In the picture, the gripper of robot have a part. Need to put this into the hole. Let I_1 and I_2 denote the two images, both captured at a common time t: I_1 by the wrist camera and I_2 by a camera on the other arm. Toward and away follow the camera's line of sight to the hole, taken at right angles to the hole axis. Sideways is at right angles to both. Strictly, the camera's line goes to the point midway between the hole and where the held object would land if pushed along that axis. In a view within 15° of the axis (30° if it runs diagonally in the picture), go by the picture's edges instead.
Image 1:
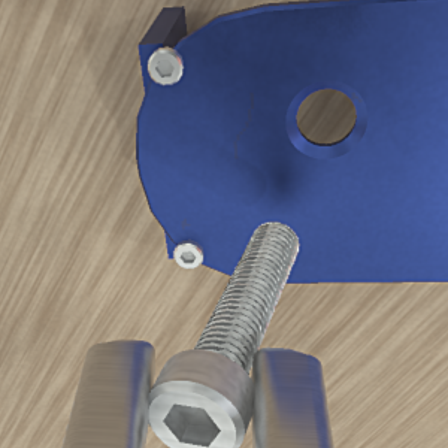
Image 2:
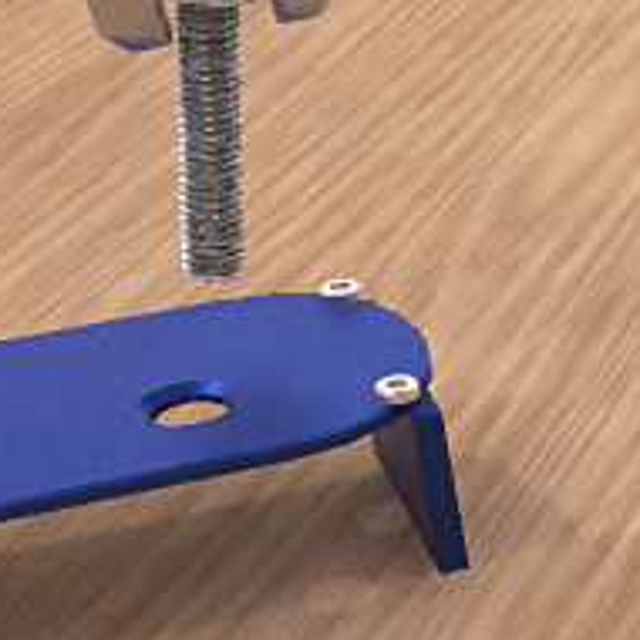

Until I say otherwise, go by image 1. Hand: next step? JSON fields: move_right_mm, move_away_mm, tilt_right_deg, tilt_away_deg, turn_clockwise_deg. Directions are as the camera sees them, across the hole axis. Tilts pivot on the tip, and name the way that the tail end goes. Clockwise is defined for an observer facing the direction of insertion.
{"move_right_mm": 5.4, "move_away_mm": -12.1, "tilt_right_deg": 11, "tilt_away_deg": 0, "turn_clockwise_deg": 0}
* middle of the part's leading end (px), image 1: x=275, y=242
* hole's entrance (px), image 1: x=326, y=121
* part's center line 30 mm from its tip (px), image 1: x=199, y=407
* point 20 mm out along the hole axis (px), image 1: x=328, y=199
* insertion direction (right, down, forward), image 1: [0.13, -0.60, 0.79]
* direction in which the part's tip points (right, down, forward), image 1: [0.31, -0.59, 0.75]
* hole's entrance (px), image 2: x=188, y=402
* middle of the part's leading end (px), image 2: x=213, y=271
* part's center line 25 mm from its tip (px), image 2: x=208, y=17
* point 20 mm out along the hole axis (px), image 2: x=140, y=204
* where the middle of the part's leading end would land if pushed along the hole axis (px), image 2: x=229, y=342
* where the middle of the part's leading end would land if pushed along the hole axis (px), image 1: x=278, y=211
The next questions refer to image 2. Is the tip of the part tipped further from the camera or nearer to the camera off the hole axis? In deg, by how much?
0°
